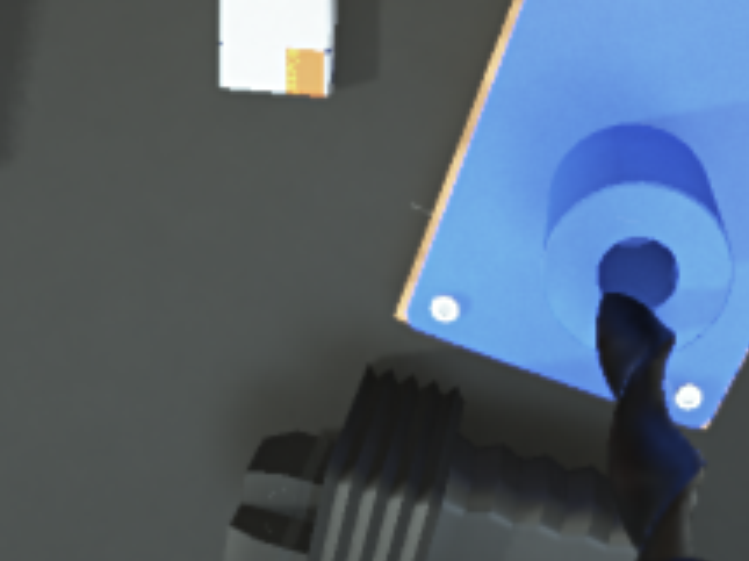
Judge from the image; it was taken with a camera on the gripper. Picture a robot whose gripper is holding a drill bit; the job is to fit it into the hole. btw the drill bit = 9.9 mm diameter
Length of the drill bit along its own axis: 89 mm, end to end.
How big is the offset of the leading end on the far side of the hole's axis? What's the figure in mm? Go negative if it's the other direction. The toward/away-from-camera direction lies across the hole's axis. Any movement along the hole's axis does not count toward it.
5.2

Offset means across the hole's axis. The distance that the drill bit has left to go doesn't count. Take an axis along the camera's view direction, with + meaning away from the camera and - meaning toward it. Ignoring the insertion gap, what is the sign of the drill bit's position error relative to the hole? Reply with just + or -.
+

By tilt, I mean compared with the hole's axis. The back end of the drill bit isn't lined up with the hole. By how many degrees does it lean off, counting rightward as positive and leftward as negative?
+2°

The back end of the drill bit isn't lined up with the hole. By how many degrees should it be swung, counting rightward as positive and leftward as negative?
-2°

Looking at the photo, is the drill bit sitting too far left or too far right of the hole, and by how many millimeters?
Too far left, 1.2 mm

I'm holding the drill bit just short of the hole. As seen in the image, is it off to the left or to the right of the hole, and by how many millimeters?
To the left, 1.2 mm

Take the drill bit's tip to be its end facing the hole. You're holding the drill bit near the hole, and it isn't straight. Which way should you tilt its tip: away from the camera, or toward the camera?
away

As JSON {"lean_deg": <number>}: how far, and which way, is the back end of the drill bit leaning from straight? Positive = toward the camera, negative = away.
{"lean_deg": -4}
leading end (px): (632, 315)
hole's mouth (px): (638, 275)
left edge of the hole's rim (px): (596, 279)
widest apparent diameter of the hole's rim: 83 px
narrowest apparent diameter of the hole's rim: 75 px
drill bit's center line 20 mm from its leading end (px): (646, 406)
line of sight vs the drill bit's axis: 30 degrees
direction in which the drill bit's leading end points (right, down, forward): [0.06, -0.38, 0.92]
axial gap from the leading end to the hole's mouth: 0.6 mm
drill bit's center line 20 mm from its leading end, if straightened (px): (638, 395)
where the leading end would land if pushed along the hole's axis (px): (631, 314)
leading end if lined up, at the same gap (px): (638, 277)
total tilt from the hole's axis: 5 degrees
